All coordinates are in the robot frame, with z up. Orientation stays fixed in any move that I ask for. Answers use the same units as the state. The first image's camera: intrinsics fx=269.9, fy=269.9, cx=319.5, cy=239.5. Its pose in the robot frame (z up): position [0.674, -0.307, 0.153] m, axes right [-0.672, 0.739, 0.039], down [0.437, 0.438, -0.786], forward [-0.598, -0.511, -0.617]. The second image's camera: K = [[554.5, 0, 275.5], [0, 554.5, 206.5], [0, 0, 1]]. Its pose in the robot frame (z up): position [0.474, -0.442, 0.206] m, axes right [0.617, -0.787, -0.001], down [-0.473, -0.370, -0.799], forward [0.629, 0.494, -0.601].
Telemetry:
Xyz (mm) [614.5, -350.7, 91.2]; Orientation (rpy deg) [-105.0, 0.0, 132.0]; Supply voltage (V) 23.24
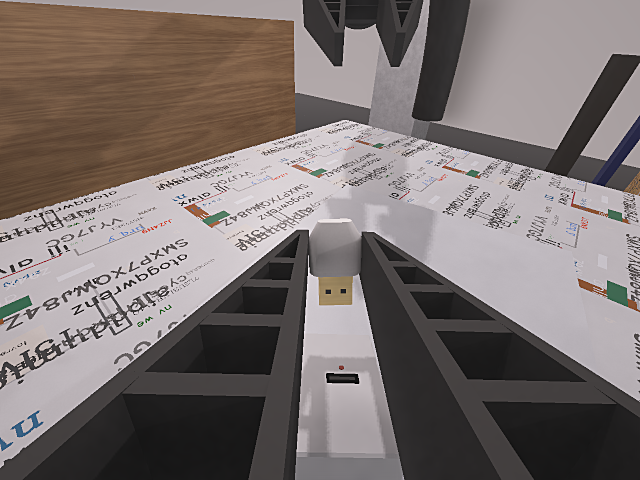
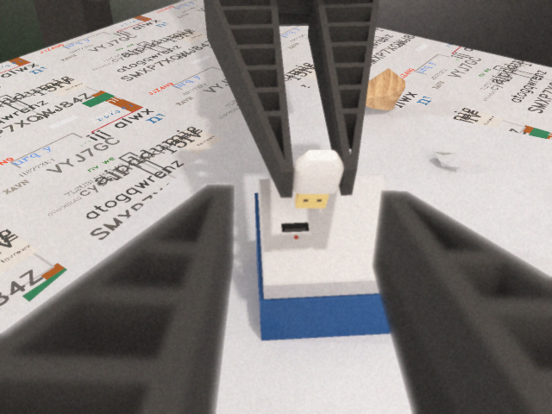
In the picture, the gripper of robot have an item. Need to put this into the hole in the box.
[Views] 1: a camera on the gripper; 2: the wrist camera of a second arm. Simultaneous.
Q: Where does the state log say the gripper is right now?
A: [614.5, -350.7, 91.2]
